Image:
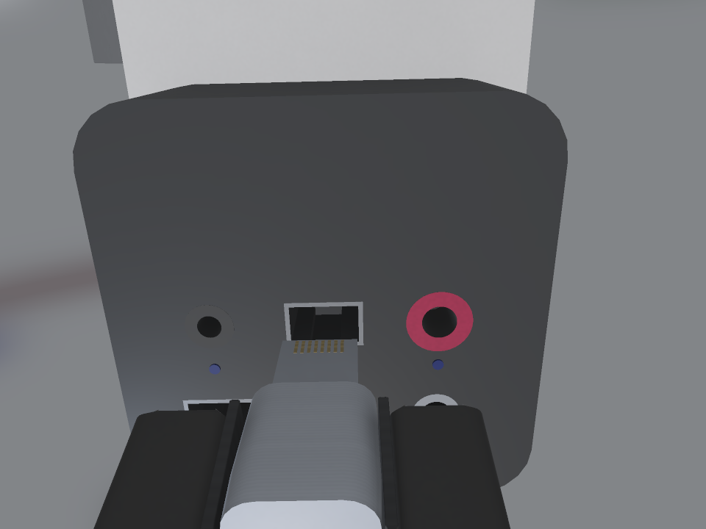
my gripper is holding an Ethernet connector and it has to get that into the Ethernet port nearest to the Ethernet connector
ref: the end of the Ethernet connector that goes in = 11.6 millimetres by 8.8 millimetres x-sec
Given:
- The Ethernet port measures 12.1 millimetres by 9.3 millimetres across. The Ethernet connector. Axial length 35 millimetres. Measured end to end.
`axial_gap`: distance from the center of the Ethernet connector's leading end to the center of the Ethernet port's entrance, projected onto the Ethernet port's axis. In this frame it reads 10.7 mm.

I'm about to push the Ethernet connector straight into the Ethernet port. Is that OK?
Yes. It's lined up and straight, so slide it straight in.
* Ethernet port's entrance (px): (324, 324)
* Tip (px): (321, 357)
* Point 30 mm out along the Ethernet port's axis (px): (312, 439)
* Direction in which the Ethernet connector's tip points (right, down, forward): [0.00, -0.37, 0.93]
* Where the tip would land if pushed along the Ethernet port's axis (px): (324, 324)
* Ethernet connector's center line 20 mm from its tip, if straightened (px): (312, 443)
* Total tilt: 0°
